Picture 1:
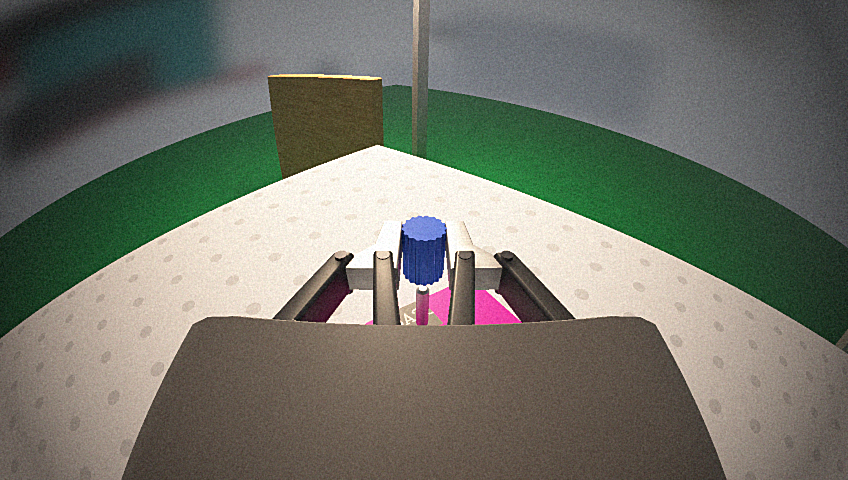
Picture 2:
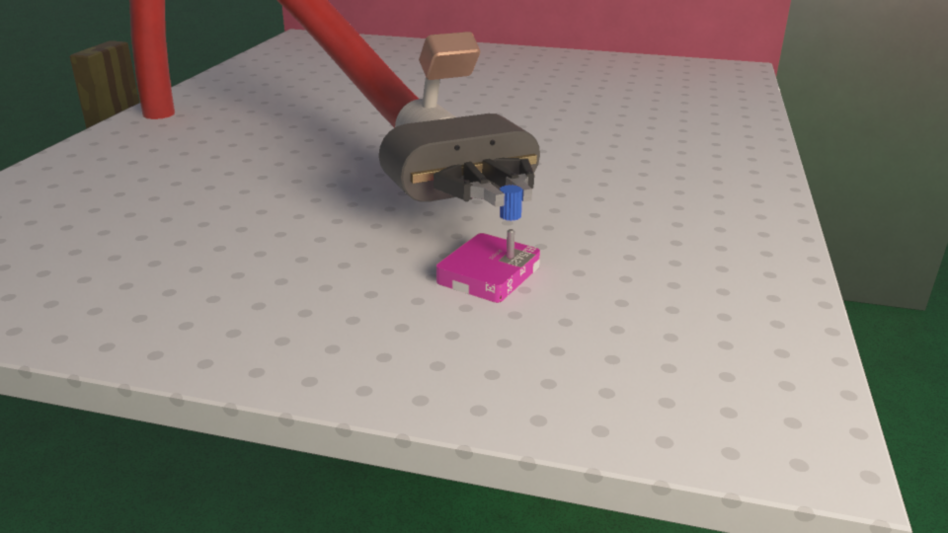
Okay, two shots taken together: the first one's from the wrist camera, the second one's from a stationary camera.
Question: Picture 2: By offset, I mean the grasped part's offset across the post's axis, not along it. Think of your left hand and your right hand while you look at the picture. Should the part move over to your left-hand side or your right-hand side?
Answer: It should move over to the right-hand side.

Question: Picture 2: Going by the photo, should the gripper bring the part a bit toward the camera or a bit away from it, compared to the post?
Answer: A bit toward the camera, 1 mm.

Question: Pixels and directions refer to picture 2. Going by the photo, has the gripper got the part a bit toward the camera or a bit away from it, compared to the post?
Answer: A bit away from the camera, 1 mm.
